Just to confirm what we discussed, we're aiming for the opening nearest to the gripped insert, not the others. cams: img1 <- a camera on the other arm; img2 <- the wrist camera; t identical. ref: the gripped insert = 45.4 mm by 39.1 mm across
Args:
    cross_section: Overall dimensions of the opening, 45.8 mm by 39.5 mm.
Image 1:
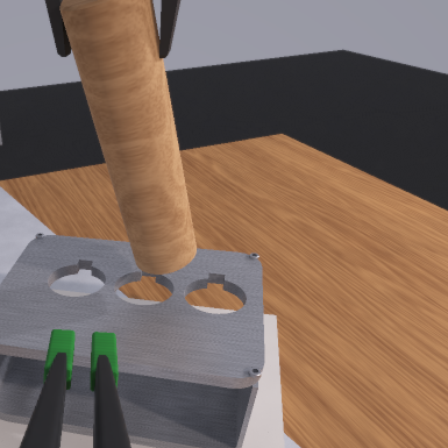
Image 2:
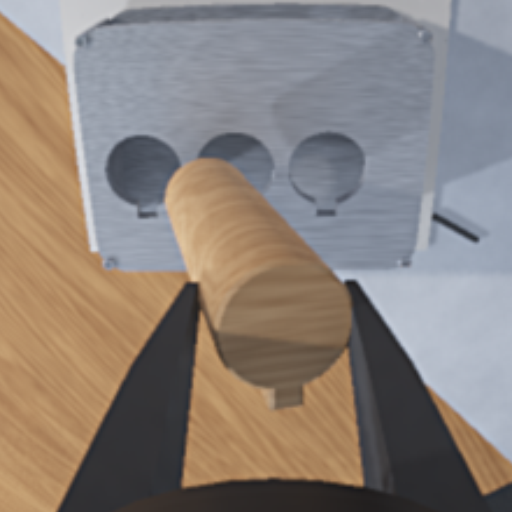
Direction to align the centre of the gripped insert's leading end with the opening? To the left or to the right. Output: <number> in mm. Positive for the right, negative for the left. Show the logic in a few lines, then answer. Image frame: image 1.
Leading end at [165, 255], opening at [143, 287]
Gap along the axis ≈ 22.6 mm
Pushed straight in, it lands at [163, 285]
Its miss has a component of 19.4 px to the right
Scale that way ≈ 1.52 px/mm
Offset = 19.4 / 1.52 = 12.8 mm
=> -12.8

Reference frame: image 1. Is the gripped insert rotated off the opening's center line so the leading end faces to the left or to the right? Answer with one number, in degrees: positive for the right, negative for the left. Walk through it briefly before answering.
Leading end at [165, 255]
50 mm back along its center line: [149, 185]
If it were straight, that would be at [172, 177]
The difference has a component of 22.3 px to the left
At about 1.79 px/mm, that's 22.3 / 1.79 = 12.5 mm
Its tail end leans asin(12.5 / 50) = 14° that way, so its leading end points to the right
=> 14

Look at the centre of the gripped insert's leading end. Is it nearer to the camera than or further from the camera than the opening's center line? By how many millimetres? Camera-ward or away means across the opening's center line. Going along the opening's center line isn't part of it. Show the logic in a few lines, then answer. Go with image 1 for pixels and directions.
Image 1: leading end at [165, 255], opening at [143, 287]
Image 2: leading end at [206, 198], opening at [234, 169]
Let g be the gap along the axis, d the offset away from image 1's camera, and s the offset to the right in image 1
s ≈ 12.8 mm
In image 1 it looks 20.7 mm out along the axis: 0.83 g + 0.56 d - 0.01 s = 20.7
In image 2 it looks 14.7 mm out along the axis: 0.37 g + 0.9 d + 0.23 s = 14.7
Solving: g = 22.5 mm, d = 3.8 mm
=> Further, 3.8 mm

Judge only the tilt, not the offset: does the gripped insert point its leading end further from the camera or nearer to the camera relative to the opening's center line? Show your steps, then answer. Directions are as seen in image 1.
If it were straight, the gripped insert would be seen about 60° from end-on
It's seen about 53° from end-on
Its tail end leans 60 - 53 = 7° nearer to the camera, so its leading end points further from the camera
=> Further

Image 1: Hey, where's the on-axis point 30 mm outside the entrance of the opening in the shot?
[145, 247]

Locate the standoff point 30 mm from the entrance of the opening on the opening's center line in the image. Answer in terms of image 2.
[232, 194]

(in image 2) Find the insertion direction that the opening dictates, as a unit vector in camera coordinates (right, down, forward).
[0.02, -0.54, 0.84]

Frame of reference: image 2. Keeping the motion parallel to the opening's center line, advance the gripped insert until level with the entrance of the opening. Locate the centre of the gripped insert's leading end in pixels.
[210, 179]
